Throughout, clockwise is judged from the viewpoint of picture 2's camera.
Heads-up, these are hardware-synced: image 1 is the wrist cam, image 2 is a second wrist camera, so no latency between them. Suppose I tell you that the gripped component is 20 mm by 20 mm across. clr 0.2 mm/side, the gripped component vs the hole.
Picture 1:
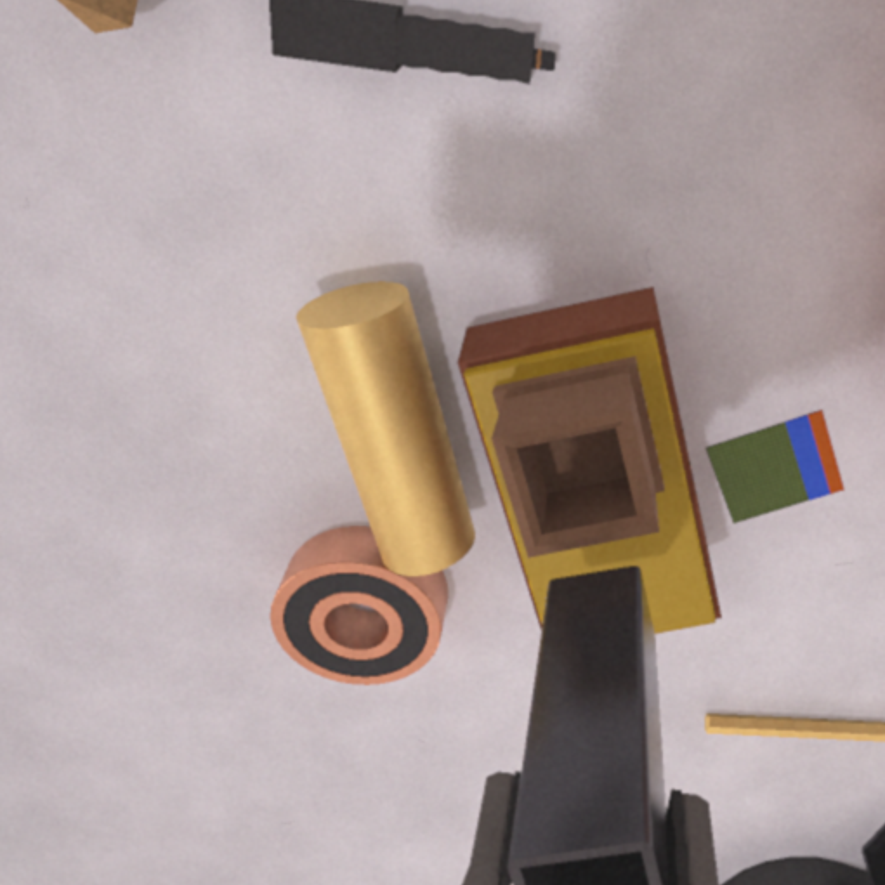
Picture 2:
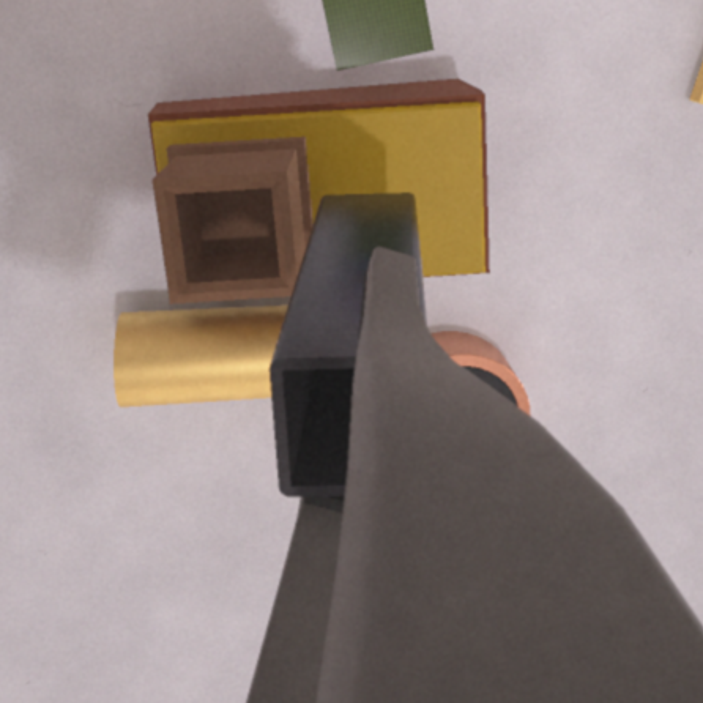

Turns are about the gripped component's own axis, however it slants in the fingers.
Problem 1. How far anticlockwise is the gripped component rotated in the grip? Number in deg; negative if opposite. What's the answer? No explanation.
19
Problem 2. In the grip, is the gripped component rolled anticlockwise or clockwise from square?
anticlockwise
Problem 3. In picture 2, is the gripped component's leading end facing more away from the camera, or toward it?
away
